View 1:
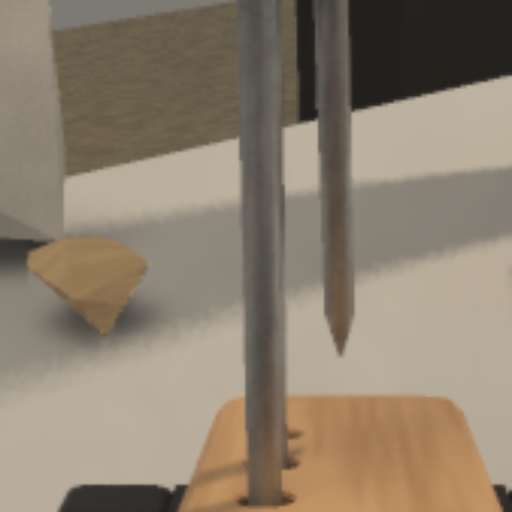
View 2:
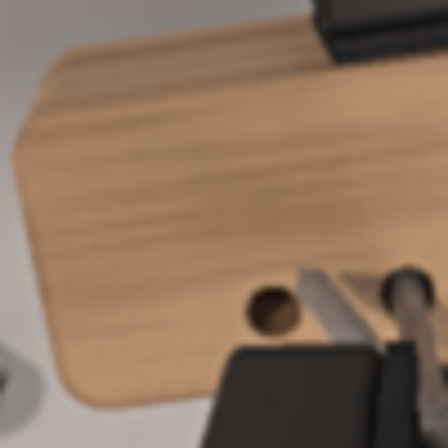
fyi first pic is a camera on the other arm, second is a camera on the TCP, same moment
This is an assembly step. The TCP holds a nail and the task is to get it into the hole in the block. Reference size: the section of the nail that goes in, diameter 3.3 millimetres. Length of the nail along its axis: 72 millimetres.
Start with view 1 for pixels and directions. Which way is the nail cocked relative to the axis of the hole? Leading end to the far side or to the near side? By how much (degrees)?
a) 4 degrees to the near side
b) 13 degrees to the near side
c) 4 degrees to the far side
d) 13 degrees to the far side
d
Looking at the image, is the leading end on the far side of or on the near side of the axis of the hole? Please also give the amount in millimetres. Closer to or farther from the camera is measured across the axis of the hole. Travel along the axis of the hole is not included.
near side, 3.8 mm
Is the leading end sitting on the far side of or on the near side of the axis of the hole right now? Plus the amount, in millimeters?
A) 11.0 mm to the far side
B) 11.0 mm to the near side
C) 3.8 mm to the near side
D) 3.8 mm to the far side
C
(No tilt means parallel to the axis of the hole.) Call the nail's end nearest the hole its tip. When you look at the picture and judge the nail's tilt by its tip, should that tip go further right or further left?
The tip should go further left.
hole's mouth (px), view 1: x=277, y=433
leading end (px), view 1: x=340, y=355
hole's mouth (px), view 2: x=273, y=313
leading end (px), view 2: x=300, y=270
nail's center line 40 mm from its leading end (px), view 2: x=426, y=428
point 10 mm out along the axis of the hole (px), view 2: x=274, y=349
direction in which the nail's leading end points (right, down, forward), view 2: [-0.29, -0.40, 0.87]
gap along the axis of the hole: 9.6 mm
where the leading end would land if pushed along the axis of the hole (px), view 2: x=299, y=238
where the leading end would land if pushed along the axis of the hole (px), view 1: x=340, y=441
